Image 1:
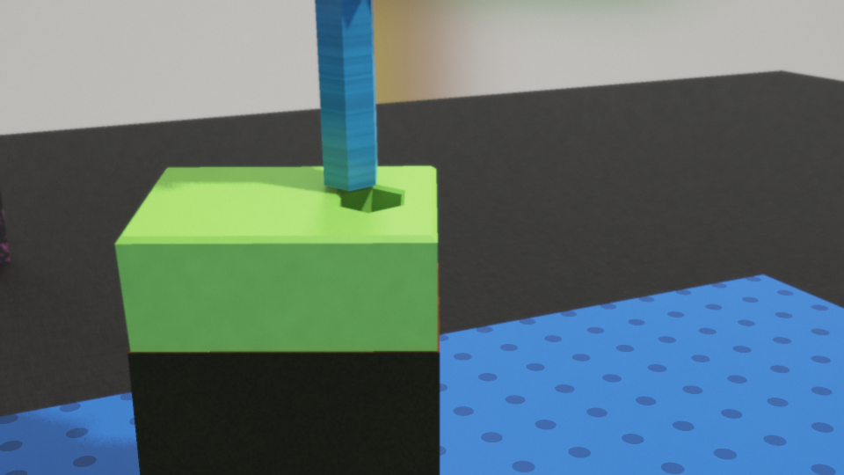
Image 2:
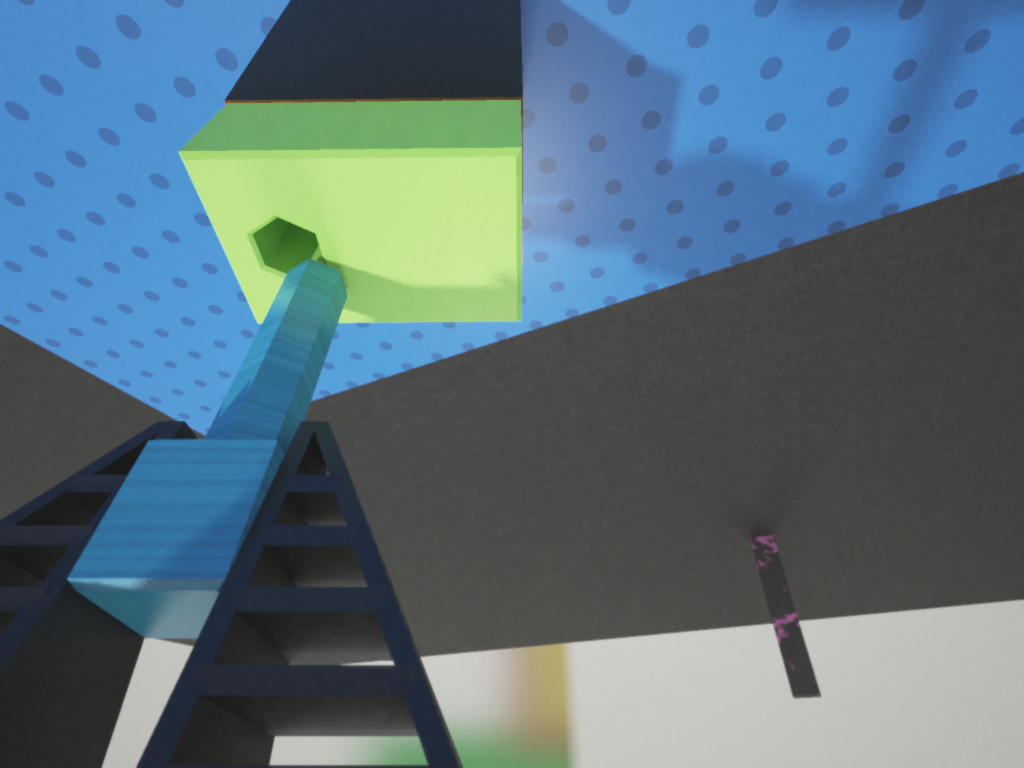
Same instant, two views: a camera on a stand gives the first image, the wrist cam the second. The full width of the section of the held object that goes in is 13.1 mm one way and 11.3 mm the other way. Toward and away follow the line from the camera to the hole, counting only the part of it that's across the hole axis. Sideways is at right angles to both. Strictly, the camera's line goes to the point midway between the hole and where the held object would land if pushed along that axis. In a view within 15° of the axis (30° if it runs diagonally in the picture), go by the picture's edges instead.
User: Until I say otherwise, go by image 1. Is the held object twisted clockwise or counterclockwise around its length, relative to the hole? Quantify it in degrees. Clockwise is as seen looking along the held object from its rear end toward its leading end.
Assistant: 1° clockwise
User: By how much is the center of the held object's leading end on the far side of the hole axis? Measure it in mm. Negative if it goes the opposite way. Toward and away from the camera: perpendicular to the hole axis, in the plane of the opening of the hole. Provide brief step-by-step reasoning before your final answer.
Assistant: Image 1: leading end at (351, 180), hole at (370, 197)
Image 2: leading end at (318, 283), hole at (288, 251)
Let g be the gap along the axis, d the offset away from image 1's camera, and s the offset to the right in image 1
s ≈ -4.0 mm
In image 1 it looks 4.0 mm out along the axis: 0.93 g + 0.38 d = 4.0
In image 2 it looks 8.2 mm across the axis (right is positive): 0.67 d - 0.74 s = 8.2
Solving: g = 1.1 mm, d = 7.8 mm
Answer: +7.8
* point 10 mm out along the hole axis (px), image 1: (369, 153)
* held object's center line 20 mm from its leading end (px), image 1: (347, 92)
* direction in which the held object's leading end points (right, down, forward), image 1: [0.01, 0.91, 0.41]
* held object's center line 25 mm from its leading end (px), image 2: (284, 363)
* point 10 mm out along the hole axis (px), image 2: (274, 279)
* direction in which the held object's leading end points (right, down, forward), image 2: [0.00, -0.72, 0.69]
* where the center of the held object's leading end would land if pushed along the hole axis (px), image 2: (319, 280)
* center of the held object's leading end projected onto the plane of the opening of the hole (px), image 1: (351, 185)
